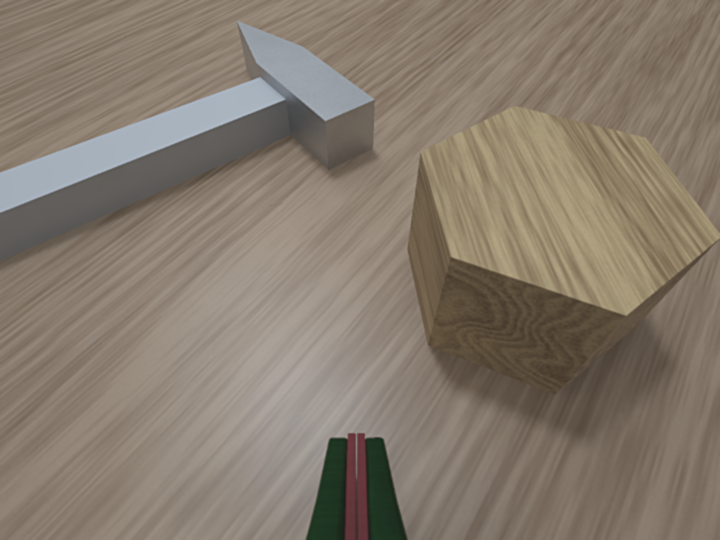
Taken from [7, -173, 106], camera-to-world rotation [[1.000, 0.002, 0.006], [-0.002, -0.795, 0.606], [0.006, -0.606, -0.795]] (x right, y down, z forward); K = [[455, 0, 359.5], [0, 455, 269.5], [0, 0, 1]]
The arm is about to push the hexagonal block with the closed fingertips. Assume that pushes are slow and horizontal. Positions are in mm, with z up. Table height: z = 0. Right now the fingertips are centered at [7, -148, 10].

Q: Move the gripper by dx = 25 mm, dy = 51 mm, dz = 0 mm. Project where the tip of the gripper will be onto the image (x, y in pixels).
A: [450, 262]

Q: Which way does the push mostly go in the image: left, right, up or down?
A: up

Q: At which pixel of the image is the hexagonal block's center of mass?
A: [534, 243]

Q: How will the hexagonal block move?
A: It slides, and turns clockwise by about 20° (seen from above).
